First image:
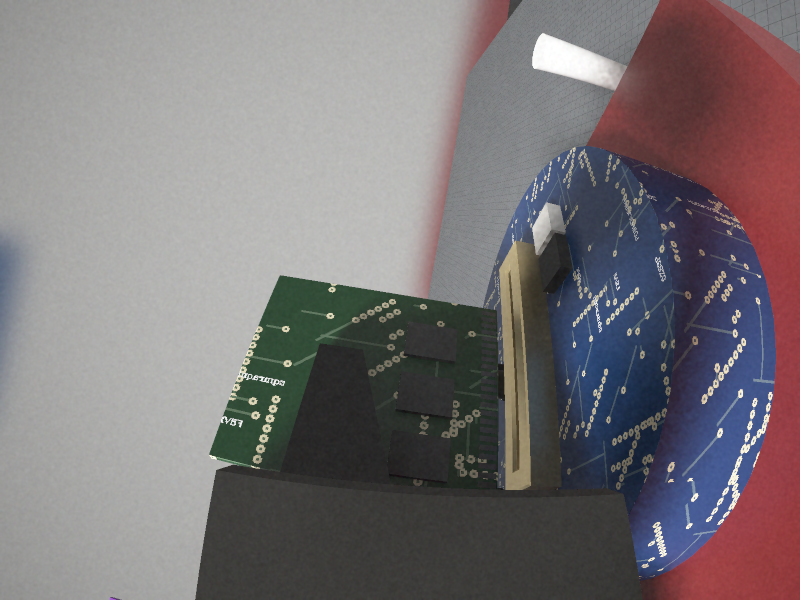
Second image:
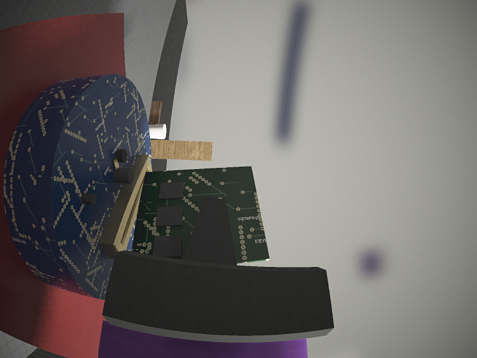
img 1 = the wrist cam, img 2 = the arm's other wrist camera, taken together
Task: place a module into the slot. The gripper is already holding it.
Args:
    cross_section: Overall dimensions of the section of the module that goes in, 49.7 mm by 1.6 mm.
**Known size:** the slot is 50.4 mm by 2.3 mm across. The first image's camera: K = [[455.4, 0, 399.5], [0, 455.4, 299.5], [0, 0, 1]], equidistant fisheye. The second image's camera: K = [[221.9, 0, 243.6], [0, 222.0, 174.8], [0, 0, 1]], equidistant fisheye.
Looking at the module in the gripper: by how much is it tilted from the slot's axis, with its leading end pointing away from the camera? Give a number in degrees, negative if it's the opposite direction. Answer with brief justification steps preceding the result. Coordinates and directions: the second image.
If it were straight, the module would be seen about 70° from end-on
It's seen about 69° from end-on
Its rear end leans 70 - 69 = 1° toward the camera, so its leading end points away from the camera
Final answer: 1
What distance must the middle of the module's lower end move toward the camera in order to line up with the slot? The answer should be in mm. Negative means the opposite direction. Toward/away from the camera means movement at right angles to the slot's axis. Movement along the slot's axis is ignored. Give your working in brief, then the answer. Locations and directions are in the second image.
The second image: leading end at x=137, y=213, slot at x=136, y=200
The first image: leading end at x=497, y=397, slot at x=512, y=358
Let g be the gap along the axis, d the offset away from the second image's camera, and s the offset downward in the second image
s ≈ 6.2 mm
In the second image it looks 0.7 mm out along the axis: 0.94 g + 0.34 d - 0.01 s = 0.7
In the first image it looks 8.8 mm across the axis (down is positive): -0.94 d + 0.33 s = 8.8
Solving: g = 3.4 mm, d = -7.2 mm
Final answer: -7.2
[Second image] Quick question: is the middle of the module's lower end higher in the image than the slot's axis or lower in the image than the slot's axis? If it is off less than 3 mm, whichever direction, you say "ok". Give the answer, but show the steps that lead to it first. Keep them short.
Leading end at x=137, y=213, slot at x=136, y=200
Gap along the axis ≈ 3.5 mm
Pushed straight in, it lands at x=130, y=212
Its miss has a component of 13.2 px down in the image
Scale that way ≈ 2.13 px/mm
Offset = 13.2 / 2.13 = 6.2 mm
Final answer: lower
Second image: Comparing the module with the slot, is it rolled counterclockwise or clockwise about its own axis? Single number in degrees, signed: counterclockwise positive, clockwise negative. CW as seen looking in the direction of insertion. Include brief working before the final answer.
Across its leading end, its midline runs from x=130, y=264 to x=145, y=173
Matched to the slot, that would run from x=127, y=260 to x=147, y=178
So it's rolled about 9° counterclockwise
Final answer: 9
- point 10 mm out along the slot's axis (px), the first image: x=470, y=352
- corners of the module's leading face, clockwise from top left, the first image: x=497, y=311, x=497, y=503, x=495, y=505, x=495, y=316
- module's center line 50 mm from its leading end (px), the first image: x=269, y=359
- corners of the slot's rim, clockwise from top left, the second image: x=148, y=166, x=149, y=170, x=122, y=244, x=121, y=241
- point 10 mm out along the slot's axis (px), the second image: x=155, y=201
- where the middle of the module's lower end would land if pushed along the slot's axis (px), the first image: x=512, y=398
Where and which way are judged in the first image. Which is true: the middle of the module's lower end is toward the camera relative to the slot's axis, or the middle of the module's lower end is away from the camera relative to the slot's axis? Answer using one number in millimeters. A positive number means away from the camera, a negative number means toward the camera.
-3.1
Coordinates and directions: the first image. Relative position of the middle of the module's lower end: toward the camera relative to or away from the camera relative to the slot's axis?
toward
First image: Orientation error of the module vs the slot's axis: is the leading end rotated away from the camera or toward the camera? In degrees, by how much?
toward, 6°
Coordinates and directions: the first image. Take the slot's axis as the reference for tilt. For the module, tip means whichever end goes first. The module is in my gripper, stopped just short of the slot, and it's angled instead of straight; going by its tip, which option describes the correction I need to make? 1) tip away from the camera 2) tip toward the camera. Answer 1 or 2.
1
